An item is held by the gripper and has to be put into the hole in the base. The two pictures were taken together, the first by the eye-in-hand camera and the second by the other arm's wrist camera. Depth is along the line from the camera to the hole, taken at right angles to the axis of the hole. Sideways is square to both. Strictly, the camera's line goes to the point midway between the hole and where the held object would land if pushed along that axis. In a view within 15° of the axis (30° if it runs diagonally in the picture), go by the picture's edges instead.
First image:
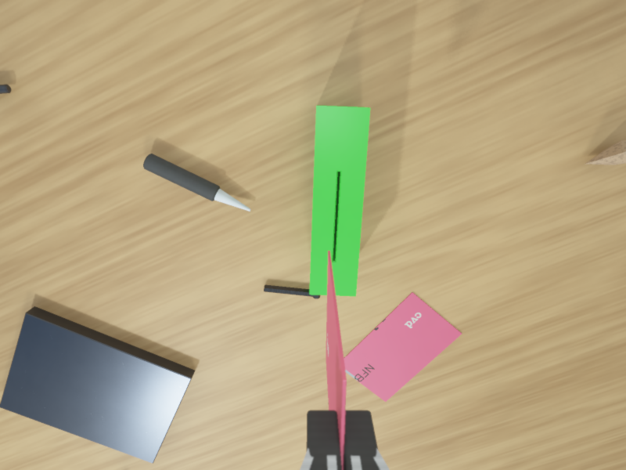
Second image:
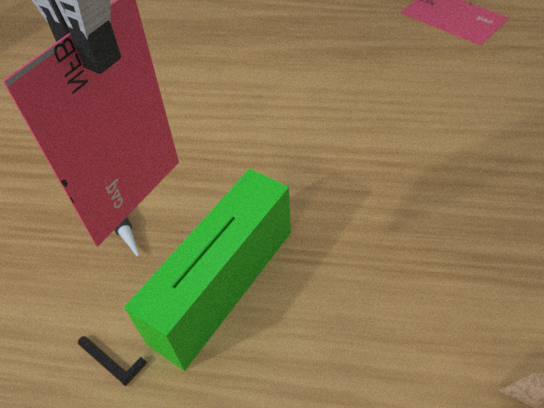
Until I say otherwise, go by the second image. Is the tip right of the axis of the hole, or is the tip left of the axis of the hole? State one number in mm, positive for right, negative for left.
-22.3
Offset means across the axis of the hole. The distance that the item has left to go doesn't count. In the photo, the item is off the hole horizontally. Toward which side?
The left side
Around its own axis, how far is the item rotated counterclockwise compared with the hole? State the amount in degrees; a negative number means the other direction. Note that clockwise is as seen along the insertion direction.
2
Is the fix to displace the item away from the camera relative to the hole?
Yes
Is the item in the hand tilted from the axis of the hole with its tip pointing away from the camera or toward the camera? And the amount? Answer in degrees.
away, 1°
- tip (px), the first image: [327, 306]
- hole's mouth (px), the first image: [336, 218]
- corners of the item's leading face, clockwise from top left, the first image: [327, 253], [329, 253], [327, 355], [325, 355]
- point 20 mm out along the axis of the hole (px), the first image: [337, 228]
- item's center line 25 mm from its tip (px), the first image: [330, 336]
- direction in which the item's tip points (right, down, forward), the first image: [0.00, -0.31, 0.95]
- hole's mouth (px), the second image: [205, 249]
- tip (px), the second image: [140, 202]
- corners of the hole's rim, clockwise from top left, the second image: [232, 216], [234, 217], [175, 286], [173, 285]
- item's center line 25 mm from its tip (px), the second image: [125, 164]
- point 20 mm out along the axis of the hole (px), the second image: [199, 229]
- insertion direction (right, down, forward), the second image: [0.05, 0.62, 0.79]
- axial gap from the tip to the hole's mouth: 65.0 mm
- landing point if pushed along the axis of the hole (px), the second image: [170, 277]
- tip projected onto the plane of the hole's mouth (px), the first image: [326, 255]
